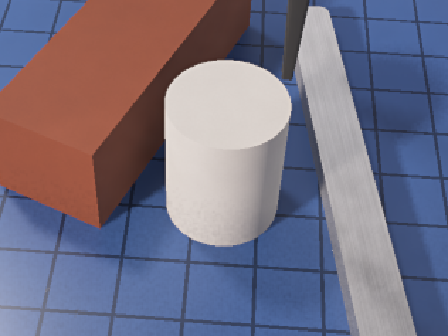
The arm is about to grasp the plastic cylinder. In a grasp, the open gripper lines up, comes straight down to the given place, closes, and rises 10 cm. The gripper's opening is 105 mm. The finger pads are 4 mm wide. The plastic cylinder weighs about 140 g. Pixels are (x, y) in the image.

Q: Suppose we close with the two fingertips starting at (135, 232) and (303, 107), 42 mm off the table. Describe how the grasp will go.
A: It's held firmly, and lifts cleanly.
